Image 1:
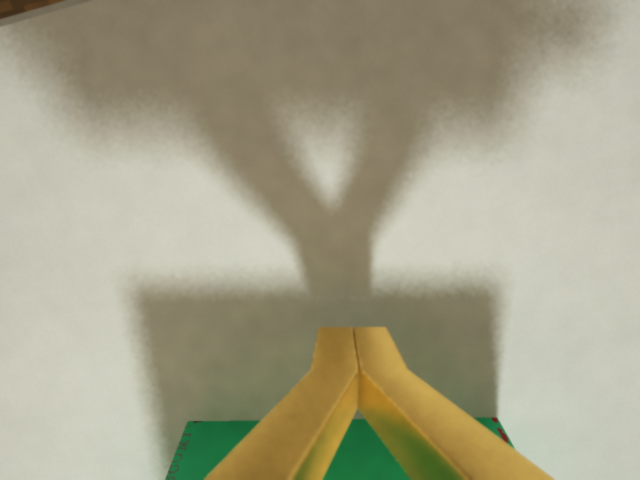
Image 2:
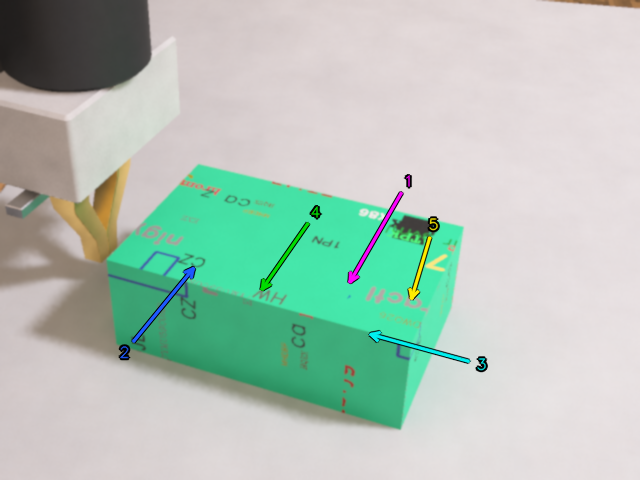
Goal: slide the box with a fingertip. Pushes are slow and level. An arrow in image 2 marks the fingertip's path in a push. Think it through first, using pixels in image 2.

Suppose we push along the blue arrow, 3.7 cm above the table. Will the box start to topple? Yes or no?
Center of mass: (290, 285)
Path: (133, 341) to (193, 268)
The push is 3.7 cm up, and the edge of the base is 5.9 cm past the center of mass.
Tipping takes table friction over about 1.6, and most tables have less.
Answer: No
